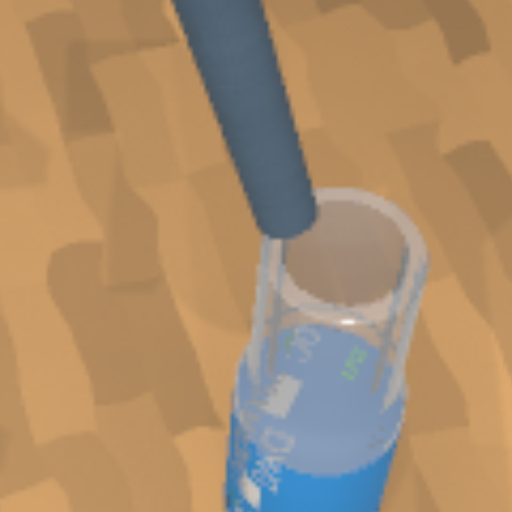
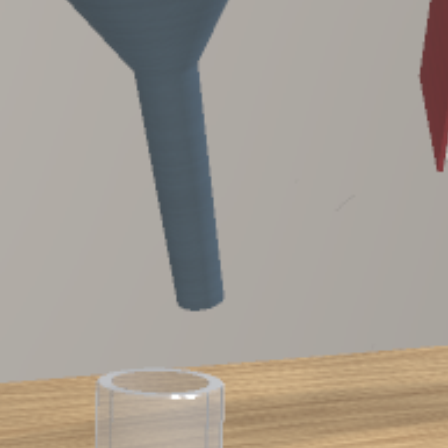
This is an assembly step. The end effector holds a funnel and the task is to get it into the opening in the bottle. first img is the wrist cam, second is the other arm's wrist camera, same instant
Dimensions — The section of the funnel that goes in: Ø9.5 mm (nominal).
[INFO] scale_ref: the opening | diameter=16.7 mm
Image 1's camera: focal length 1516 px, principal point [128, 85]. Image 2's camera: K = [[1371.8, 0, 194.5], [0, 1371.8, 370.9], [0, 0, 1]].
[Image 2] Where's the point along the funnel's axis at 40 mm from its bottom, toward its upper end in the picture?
[164, 56]
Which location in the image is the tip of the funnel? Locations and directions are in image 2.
[200, 299]
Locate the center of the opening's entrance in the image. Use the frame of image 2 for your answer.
[160, 381]
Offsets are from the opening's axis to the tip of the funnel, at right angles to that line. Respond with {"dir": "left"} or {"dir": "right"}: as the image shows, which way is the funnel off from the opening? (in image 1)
{"dir": "left"}
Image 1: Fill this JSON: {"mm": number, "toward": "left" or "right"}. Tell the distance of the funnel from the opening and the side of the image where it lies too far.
{"mm": 7.7, "toward": "left"}
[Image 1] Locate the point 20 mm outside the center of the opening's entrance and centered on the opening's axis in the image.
[362, 156]
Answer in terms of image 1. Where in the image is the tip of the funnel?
[287, 216]
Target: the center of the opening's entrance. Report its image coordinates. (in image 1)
[344, 251]
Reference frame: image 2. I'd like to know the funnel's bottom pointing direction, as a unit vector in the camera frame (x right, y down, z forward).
[0.13, 0.86, 0.50]
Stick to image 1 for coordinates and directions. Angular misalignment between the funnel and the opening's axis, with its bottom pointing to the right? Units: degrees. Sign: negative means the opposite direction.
18
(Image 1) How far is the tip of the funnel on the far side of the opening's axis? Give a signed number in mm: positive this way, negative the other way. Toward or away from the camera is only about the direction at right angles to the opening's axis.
-7.2
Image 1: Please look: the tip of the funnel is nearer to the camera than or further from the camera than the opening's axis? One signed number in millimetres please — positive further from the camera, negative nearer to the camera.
-7.2
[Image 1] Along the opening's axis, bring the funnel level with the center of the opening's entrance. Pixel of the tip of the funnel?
[278, 288]
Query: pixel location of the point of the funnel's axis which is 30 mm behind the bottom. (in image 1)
[223, 20]
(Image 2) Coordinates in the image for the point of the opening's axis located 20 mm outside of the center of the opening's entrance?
[162, 263]
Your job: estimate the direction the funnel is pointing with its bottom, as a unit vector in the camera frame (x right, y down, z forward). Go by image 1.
[0.29, 0.75, 0.59]
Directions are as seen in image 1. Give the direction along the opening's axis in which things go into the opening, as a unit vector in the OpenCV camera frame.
[0.01, 0.65, 0.76]
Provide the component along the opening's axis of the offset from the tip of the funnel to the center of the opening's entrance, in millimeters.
15.6 mm
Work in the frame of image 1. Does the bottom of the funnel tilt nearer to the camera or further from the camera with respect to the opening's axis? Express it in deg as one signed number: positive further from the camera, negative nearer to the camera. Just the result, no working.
-8
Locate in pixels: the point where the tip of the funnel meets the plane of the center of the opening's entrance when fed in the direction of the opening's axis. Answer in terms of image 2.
[197, 394]
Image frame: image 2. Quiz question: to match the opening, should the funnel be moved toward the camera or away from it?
Away from it
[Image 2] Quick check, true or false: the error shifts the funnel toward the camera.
True
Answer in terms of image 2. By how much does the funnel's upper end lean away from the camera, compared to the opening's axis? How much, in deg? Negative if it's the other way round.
-18
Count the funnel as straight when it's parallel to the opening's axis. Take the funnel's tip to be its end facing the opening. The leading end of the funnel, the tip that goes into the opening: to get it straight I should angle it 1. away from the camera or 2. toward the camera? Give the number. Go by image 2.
2
